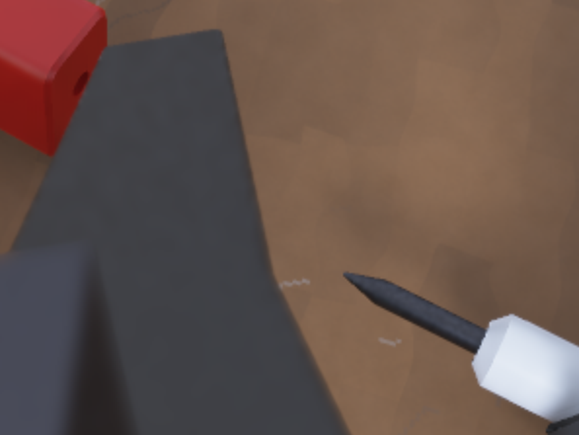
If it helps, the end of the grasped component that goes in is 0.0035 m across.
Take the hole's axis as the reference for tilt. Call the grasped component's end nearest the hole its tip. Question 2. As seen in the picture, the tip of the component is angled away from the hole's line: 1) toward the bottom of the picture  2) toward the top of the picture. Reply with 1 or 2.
1
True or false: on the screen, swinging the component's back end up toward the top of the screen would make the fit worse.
True
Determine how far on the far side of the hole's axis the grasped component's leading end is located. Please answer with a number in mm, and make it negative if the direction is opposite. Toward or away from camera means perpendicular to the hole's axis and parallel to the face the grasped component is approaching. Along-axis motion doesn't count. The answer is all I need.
3.8
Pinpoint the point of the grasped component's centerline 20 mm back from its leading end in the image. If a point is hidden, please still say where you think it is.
[486, 345]
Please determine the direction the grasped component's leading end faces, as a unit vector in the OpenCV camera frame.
[-0.88, -0.41, 0.22]
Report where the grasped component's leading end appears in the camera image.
[343, 273]
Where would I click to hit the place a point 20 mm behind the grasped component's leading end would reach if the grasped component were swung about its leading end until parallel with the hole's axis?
[484, 350]
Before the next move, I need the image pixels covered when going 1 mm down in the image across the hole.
7.4
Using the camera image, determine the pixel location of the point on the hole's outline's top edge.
[87, 71]
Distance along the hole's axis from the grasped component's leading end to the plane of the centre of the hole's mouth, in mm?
42.5 mm
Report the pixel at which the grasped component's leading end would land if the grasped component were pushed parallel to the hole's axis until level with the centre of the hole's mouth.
[69, 123]
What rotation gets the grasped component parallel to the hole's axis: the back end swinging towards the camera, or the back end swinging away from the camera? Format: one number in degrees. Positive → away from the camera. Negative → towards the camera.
-2
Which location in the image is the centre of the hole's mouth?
[80, 84]
